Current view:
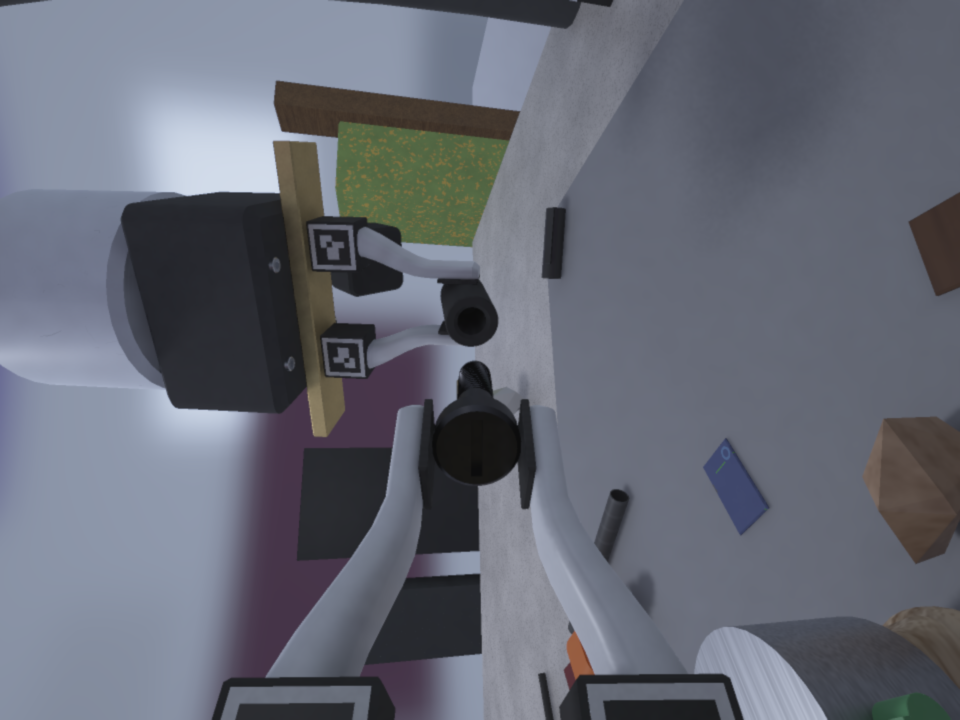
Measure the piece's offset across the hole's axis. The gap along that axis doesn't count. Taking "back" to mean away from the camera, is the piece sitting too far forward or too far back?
too far forward
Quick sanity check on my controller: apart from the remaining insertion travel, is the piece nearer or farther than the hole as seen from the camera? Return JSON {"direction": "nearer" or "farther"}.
{"direction": "nearer"}
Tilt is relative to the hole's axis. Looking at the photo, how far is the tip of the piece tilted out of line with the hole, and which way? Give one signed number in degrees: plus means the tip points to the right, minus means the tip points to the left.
4°
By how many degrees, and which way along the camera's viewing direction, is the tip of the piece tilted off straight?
8° away from the camera
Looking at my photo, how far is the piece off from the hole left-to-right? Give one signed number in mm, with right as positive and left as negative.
-3.7 mm
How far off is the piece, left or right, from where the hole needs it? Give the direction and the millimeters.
3.7 mm left
